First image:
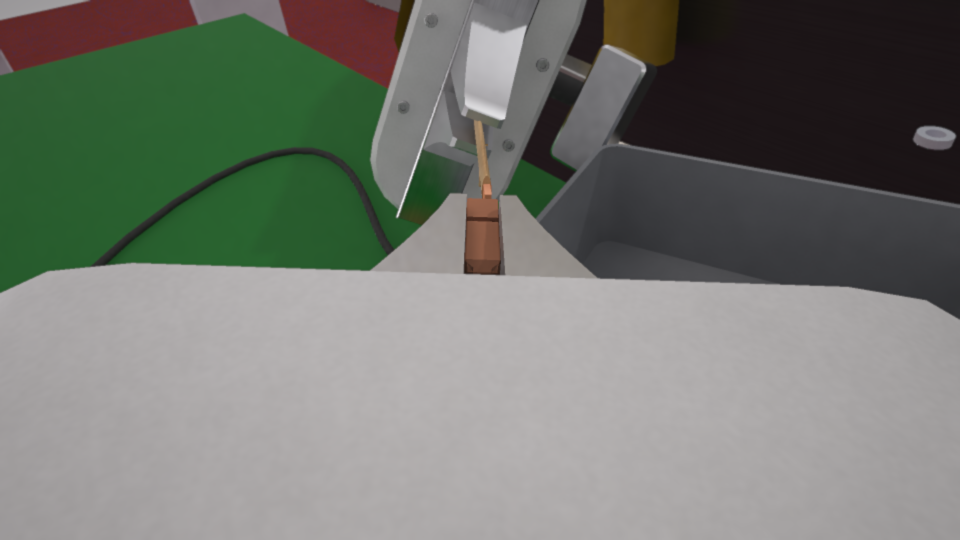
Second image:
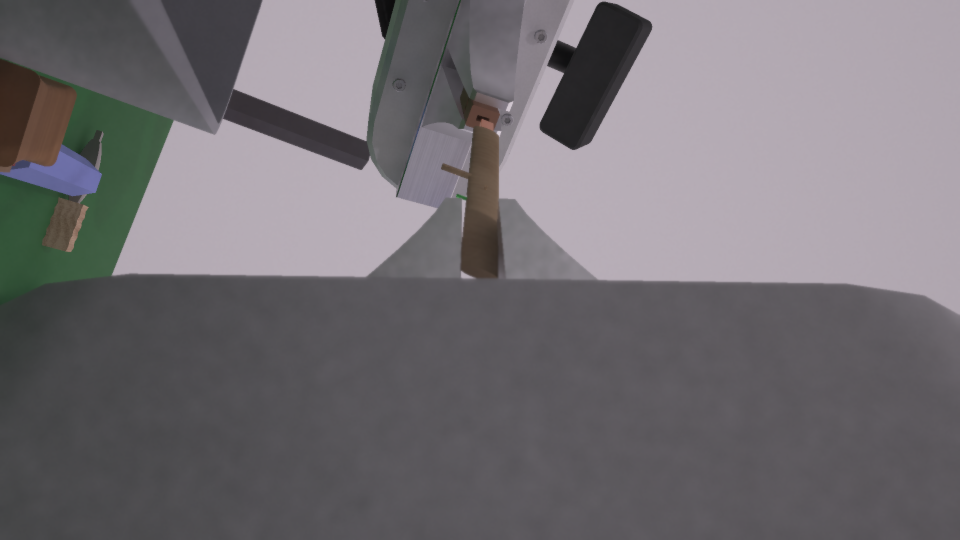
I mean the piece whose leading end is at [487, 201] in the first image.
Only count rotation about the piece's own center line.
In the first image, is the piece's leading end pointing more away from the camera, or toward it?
Toward
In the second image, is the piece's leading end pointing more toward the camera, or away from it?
Away
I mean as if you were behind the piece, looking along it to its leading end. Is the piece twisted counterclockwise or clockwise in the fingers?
Clockwise
